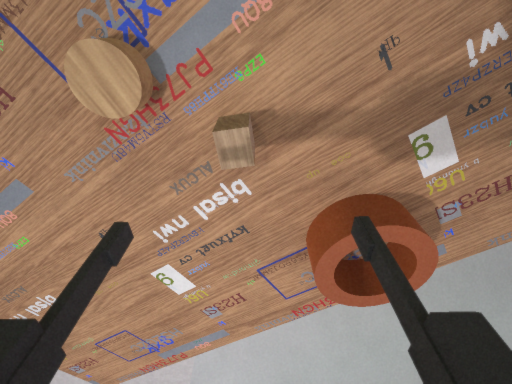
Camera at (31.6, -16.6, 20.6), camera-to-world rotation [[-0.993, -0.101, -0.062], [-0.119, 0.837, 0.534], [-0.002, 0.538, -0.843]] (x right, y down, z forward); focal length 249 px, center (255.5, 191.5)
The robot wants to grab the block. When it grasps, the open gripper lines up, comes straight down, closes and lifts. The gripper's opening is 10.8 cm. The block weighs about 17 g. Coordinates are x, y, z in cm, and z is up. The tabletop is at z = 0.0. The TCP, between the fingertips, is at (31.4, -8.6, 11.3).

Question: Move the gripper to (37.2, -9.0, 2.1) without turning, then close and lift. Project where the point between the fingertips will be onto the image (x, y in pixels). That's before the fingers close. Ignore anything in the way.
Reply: (173, 139)

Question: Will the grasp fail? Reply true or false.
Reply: true
